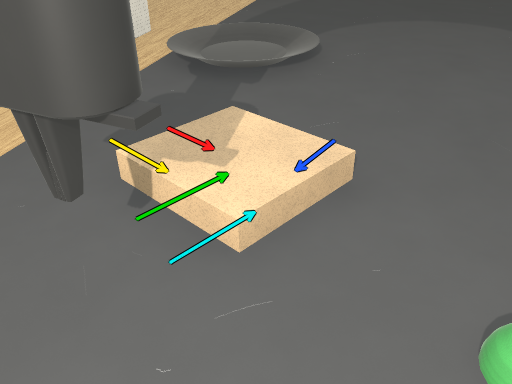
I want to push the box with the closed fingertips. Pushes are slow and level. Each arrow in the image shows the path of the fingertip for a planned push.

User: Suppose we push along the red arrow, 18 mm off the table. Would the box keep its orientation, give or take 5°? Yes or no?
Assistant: Yes

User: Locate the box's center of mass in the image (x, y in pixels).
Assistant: (235, 164)
